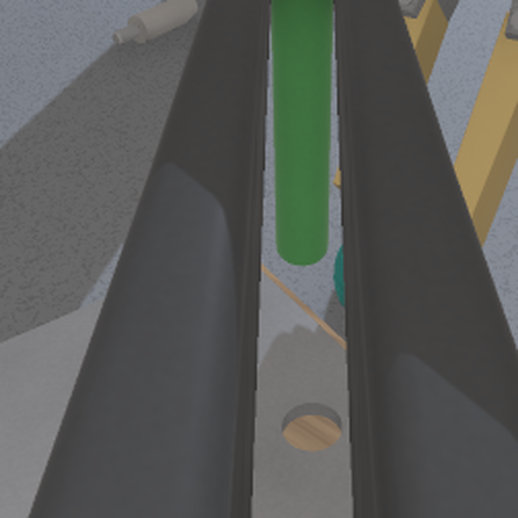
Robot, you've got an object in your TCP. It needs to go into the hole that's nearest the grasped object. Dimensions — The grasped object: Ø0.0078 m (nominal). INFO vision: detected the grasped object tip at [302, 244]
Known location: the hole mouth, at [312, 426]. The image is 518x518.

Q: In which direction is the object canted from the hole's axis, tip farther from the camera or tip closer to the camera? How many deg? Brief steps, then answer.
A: If it were straight, the object would be seen about 54° from end-on
It's seen about 40° from end-on
Its rear end leans 54 - 40 = 14° closer to the camera, so its tip points farther from the camera
Answer: 14° farther
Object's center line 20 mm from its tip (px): [302, 146]
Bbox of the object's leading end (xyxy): [276, 223, 328, 265]
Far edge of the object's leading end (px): [302, 223]
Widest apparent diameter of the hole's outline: 61 px
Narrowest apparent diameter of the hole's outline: 48 px
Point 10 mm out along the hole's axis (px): [311, 375]
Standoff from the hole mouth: 34.6 mm
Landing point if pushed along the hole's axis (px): [305, 427]
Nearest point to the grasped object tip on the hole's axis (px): [309, 243]
